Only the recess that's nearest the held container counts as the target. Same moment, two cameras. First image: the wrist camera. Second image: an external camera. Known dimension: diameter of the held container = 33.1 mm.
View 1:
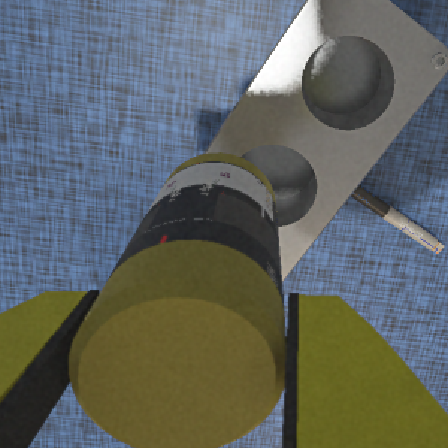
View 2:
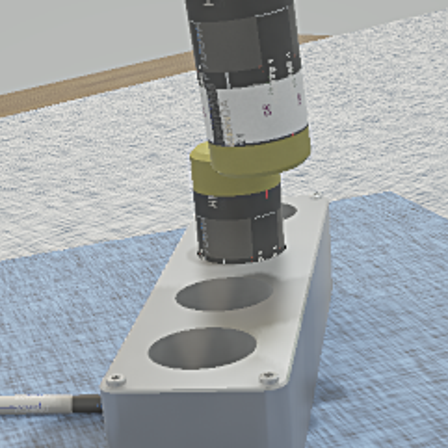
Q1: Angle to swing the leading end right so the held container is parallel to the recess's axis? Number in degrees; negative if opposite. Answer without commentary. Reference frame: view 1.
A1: 4
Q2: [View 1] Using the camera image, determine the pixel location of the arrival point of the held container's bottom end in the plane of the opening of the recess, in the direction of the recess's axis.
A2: [238, 162]
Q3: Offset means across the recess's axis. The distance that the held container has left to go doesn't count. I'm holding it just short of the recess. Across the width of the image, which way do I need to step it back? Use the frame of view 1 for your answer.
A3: To the right.
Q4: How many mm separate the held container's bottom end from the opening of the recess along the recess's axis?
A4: 44.7 mm
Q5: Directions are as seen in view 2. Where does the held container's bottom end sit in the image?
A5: [262, 164]
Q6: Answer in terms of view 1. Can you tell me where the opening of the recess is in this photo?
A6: [273, 187]
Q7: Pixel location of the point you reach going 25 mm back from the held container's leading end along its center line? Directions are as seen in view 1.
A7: [210, 242]
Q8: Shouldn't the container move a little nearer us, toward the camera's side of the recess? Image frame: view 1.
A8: No
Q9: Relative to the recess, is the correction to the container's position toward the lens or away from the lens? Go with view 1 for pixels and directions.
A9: Away from the lens
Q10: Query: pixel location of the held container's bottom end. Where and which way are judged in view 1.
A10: [219, 205]
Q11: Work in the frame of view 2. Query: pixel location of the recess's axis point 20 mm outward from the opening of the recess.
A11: [219, 238]
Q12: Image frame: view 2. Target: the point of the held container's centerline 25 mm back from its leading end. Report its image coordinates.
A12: [251, 87]
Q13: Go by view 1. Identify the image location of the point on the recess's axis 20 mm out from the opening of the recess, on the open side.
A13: [269, 206]
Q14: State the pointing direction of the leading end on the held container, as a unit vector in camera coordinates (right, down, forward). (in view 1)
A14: [-0.11, -0.32, 0.94]
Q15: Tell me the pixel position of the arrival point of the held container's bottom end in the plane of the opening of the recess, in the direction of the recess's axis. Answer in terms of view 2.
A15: [270, 293]
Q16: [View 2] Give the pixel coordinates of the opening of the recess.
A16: [224, 293]
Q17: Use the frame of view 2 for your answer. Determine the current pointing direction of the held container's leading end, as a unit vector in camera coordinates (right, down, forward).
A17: [0.16, 0.87, 0.48]
